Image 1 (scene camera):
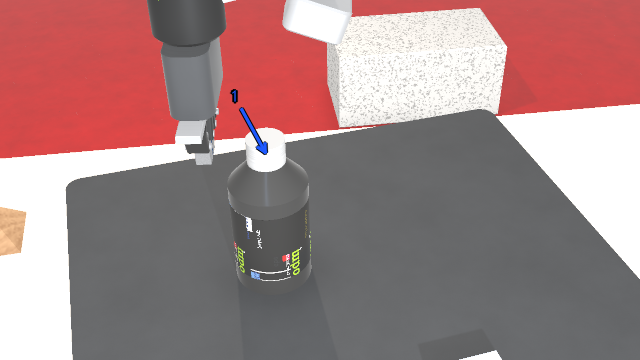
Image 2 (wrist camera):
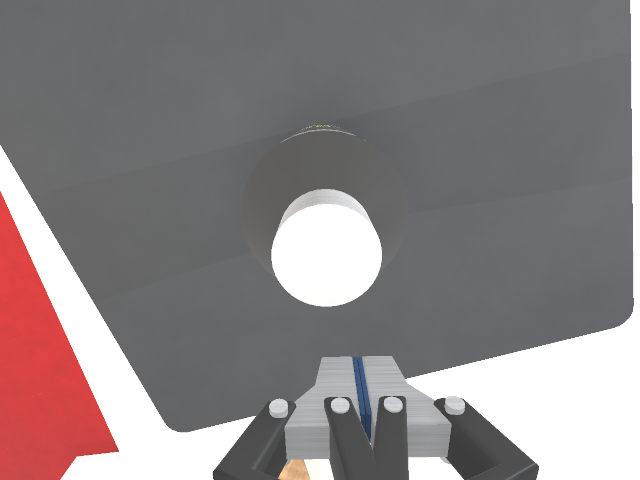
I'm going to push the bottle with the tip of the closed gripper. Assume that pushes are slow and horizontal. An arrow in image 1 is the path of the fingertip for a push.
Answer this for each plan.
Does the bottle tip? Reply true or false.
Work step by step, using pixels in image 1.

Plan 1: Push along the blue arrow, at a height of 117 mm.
Center of mass: (270, 218)
Path: (241, 109) to (265, 152)
The push is 117 mm up, and the edge of the base is 29 mm past the center of mass.
Tipping takes table friction over about 0.2, and most tables have more.
Answer: true
